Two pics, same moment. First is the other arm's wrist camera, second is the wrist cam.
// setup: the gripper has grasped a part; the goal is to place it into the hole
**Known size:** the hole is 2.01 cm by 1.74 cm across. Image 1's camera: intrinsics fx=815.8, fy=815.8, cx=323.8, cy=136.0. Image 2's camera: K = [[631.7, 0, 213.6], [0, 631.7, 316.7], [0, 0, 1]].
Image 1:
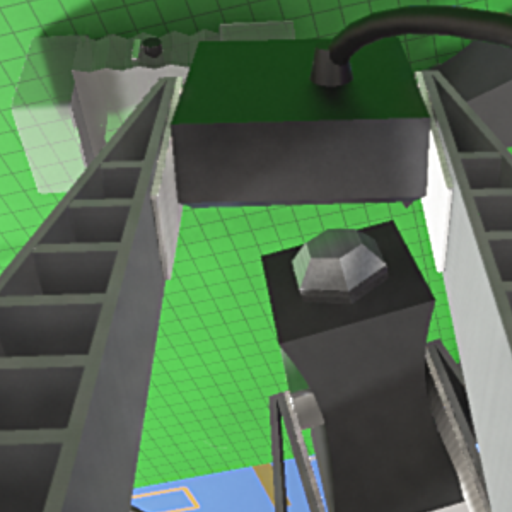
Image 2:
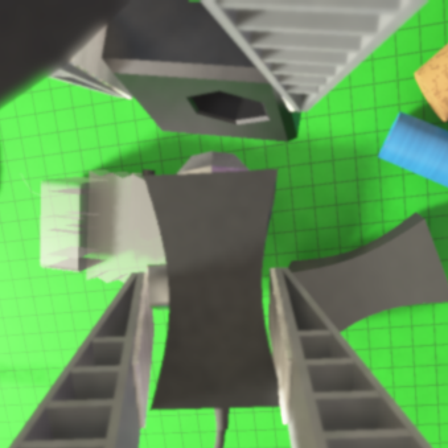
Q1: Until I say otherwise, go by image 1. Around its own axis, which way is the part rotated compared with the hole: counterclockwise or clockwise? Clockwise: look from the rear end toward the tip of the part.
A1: Clockwise
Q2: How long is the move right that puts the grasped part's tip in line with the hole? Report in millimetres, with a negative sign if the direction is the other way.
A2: -0.1
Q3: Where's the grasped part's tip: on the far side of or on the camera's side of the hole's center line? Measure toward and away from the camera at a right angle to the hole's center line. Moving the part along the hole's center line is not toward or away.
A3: Camera's side
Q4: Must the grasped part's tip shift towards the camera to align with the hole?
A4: No
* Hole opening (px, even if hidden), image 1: [332, 160]
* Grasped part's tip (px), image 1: [333, 243]
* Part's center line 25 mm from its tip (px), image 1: [358, 349]
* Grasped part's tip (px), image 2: [213, 158]
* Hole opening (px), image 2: [228, 108]
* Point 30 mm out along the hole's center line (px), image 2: [209, 230]
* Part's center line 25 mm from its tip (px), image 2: [217, 265]
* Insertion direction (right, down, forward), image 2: [0.15, -0.99, 0.02]
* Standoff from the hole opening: 14.2 mm
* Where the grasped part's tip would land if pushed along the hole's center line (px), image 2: [223, 99]
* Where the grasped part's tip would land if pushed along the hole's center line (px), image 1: [333, 174]
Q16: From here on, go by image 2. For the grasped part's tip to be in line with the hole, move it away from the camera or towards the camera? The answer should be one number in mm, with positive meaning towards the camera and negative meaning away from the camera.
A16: -5.7
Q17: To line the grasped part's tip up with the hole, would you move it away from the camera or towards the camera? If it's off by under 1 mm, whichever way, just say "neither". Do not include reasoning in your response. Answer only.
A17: Away
